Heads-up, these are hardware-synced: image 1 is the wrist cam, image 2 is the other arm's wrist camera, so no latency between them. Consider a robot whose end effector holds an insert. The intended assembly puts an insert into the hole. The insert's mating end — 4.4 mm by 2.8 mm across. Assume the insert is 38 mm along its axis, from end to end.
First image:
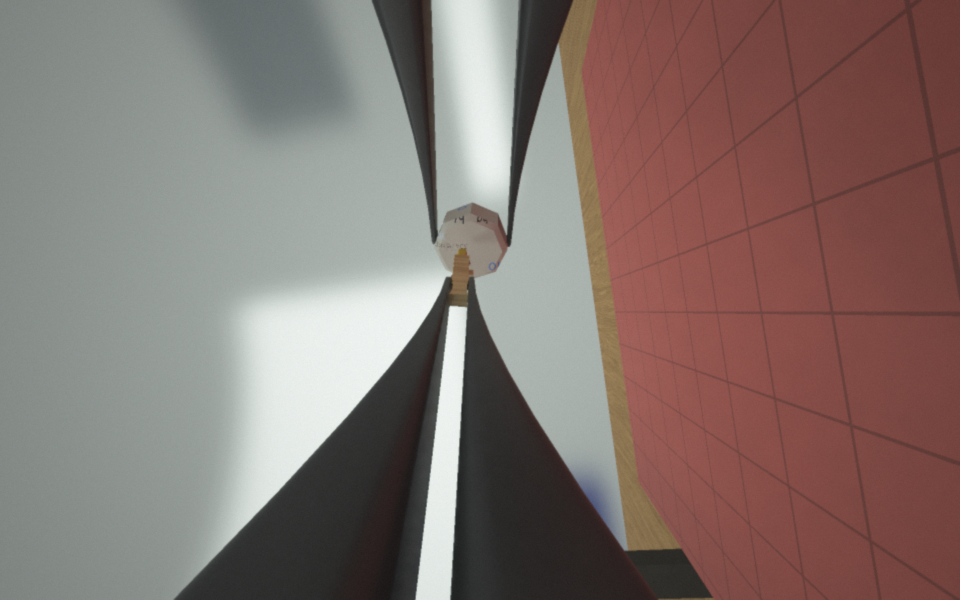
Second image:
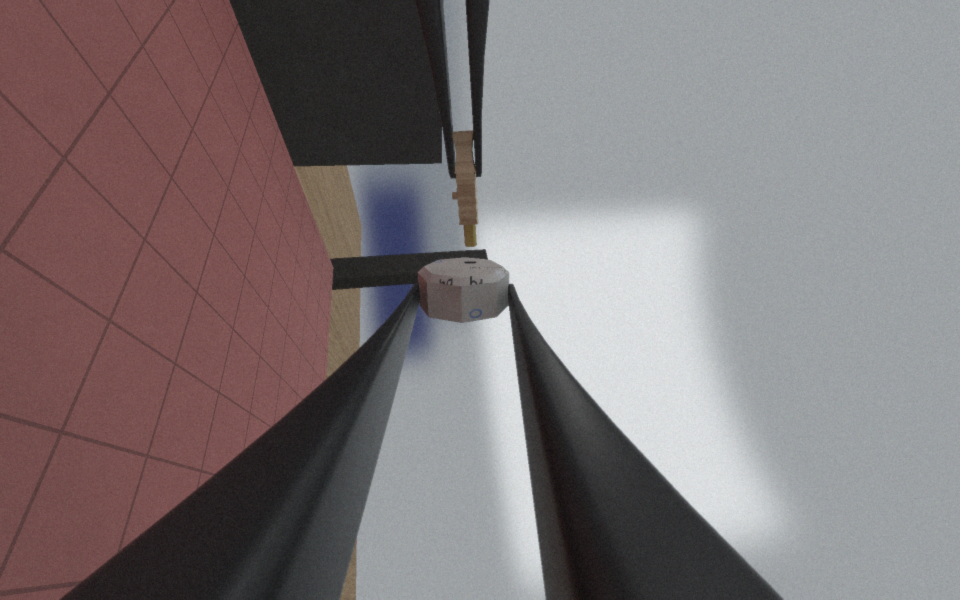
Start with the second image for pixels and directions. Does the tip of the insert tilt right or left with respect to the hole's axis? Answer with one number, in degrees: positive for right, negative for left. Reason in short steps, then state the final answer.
Tip at (470, 246)
30 mm back along its center line: (464, 158)
If it were straight, that would be at (469, 157)
The difference has a component of 5.1 px left
At about 2.97 px/mm, that's 5.1 / 2.97 = 1.7 mm
Its back end leans asin(1.7 / 30) = 3° that way, so its tip points right
Final answer: 3

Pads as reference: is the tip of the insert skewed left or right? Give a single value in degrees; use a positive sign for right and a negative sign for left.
0

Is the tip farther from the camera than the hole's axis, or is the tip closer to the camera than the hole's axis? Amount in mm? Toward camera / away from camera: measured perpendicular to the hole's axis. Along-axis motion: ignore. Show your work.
The second image: tip at (470, 246), hole at (470, 262)
The first image: tip at (462, 251), hole at (465, 261)
Let g be the gap along the axis, d the offset away from the second image's camera, and s the offset to the right in the second image
s ≈ 0.2 mm
In the second image it looks 5.9 mm out along the axis: 0.97 g + 0.24 d = 5.9
In the first image it looks -4.3 mm out along the axis: 0.5 g + 0.85 d + 0.16 s = -4.3
Solving: g = 8.6 mm, d = -10.2 mm
Final answer: 10.2 mm closer
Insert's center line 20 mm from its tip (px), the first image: (460, 274)
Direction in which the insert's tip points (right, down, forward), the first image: [-0.01, -0.58, 0.81]
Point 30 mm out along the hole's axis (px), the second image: (469, 183)
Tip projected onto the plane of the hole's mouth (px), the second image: (470, 269)
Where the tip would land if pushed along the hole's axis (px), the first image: (463, 242)
